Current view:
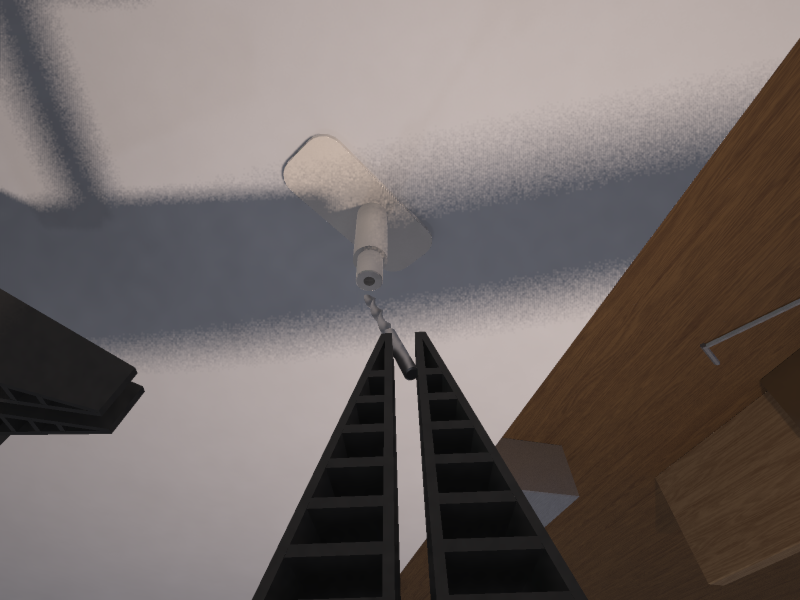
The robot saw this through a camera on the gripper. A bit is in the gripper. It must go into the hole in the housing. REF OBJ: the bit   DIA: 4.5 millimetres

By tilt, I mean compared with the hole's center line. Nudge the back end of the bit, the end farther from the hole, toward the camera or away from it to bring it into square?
Away from it
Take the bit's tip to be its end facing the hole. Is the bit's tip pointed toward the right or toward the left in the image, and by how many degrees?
Toward the left, 14°
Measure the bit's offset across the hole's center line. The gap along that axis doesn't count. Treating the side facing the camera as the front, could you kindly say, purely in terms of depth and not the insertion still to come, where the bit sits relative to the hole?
Behind it
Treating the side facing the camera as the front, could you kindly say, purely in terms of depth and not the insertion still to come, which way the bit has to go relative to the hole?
Toward the front
